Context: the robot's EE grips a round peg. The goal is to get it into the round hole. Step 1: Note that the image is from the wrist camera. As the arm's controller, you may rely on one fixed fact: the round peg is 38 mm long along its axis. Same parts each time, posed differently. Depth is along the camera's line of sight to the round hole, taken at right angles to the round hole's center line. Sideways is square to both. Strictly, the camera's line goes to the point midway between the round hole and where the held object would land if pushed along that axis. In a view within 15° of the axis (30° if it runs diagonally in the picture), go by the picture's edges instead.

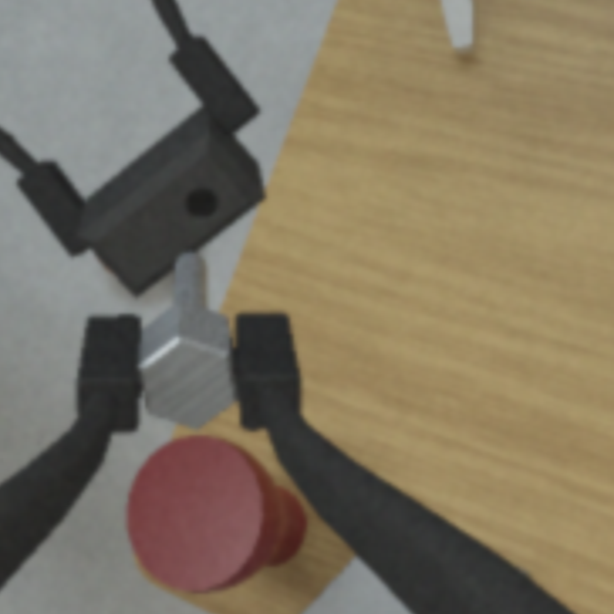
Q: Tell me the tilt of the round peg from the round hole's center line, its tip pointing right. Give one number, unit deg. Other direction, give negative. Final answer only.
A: 1
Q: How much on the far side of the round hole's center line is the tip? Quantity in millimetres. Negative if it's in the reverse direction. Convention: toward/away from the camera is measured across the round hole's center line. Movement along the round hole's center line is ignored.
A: -0.4
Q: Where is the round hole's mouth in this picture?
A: (202, 204)
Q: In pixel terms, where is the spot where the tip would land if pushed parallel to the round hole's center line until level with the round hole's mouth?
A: (189, 203)

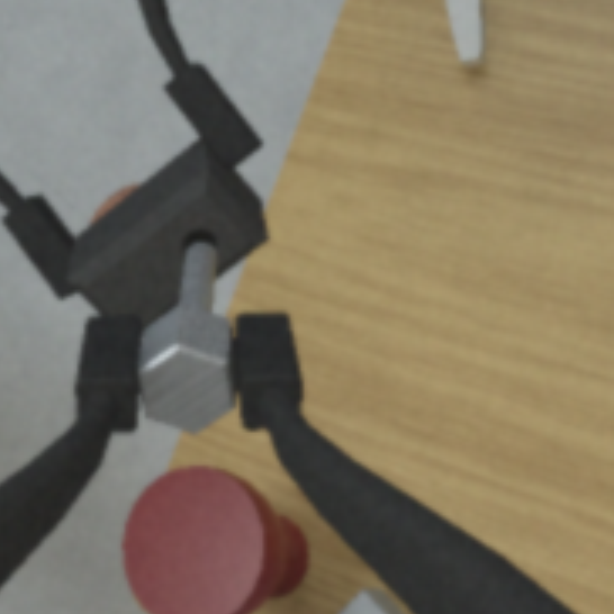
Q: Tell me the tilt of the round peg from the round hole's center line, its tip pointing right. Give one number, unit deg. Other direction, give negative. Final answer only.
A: 4
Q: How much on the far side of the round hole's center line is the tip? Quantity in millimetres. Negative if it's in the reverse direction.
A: -3.2
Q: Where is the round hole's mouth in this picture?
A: (200, 247)
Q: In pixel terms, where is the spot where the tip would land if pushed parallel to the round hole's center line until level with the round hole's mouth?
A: (200, 228)

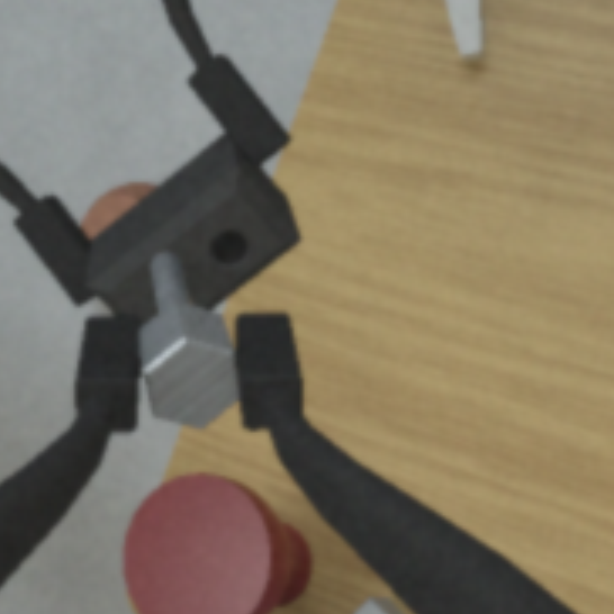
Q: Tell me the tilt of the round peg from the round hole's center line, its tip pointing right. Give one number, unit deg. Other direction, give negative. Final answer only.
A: -4
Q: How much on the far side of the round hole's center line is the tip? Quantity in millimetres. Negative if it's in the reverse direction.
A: 1.3
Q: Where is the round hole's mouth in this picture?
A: (230, 249)
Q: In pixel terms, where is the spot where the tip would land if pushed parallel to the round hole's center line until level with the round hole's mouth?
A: (165, 263)

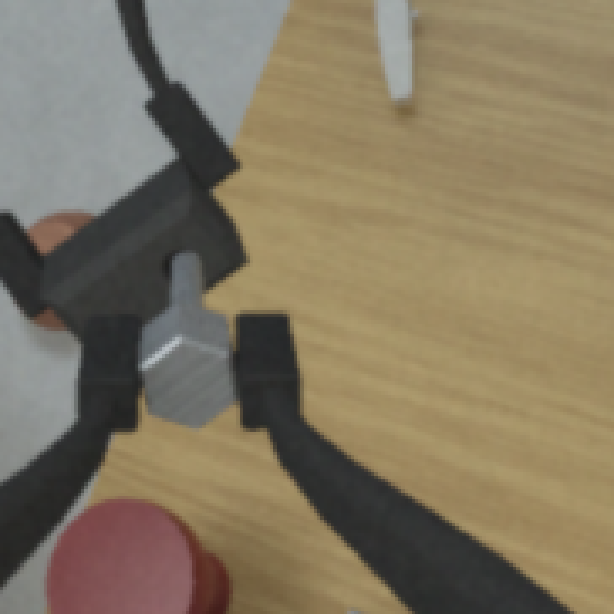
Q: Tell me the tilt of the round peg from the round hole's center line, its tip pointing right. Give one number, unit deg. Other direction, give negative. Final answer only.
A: 5
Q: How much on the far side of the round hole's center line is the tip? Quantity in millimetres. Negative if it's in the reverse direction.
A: -3.4
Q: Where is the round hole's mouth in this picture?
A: (180, 267)
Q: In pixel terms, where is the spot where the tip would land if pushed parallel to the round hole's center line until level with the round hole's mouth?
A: (182, 246)

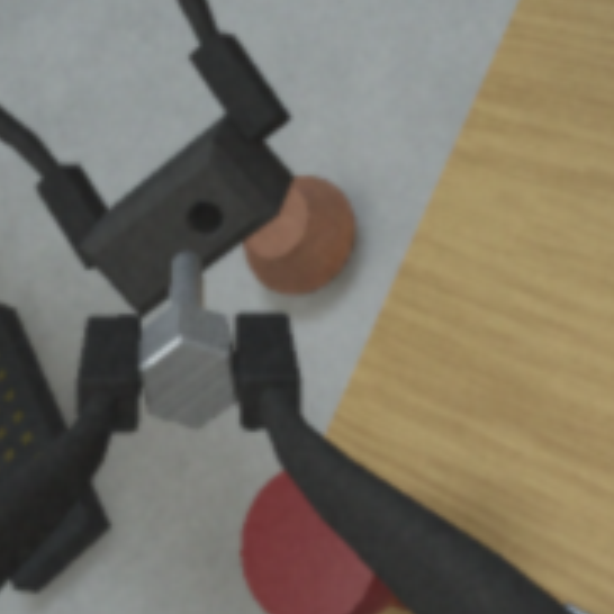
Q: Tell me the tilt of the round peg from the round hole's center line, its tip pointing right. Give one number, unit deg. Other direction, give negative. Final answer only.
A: -11
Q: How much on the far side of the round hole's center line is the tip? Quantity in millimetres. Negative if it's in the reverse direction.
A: 4.5
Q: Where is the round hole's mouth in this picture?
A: (205, 219)
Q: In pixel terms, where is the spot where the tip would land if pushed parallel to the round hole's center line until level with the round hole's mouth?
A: (198, 245)

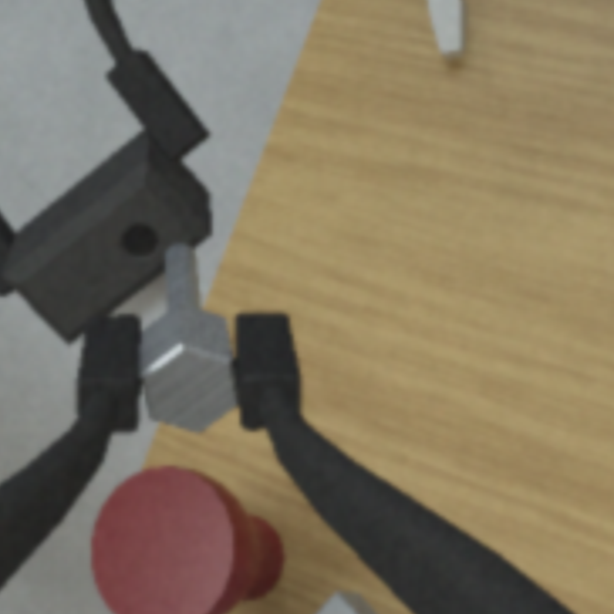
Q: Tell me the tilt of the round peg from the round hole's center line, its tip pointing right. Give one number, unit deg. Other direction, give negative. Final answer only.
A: -2
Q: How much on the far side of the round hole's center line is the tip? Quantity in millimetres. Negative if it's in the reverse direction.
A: 0.6
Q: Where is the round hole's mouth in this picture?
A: (140, 242)
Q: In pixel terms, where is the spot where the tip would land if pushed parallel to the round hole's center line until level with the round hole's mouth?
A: (180, 247)

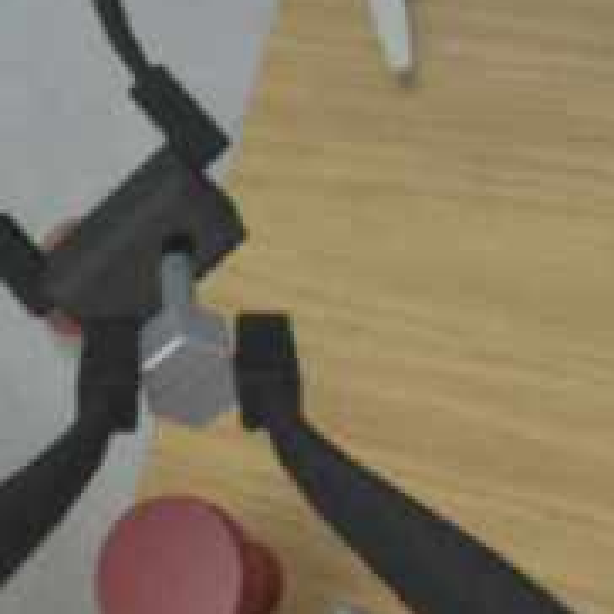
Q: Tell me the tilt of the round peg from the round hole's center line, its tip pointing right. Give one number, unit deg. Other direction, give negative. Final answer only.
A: 2
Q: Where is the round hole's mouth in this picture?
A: (180, 249)
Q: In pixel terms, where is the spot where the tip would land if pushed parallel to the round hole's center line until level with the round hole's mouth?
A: (171, 250)

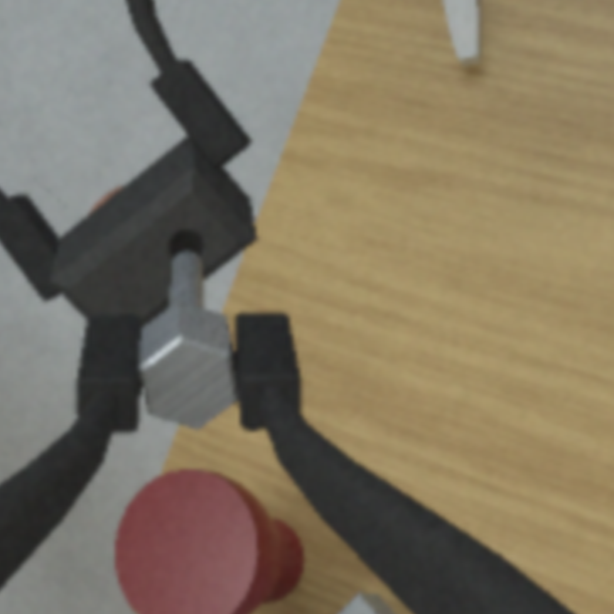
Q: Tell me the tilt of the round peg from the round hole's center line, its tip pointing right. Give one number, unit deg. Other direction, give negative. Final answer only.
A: 0
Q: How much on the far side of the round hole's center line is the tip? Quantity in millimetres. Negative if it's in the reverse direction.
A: 0.0
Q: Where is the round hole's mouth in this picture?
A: (186, 247)
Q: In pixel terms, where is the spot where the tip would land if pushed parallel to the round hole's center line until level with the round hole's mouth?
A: (186, 247)
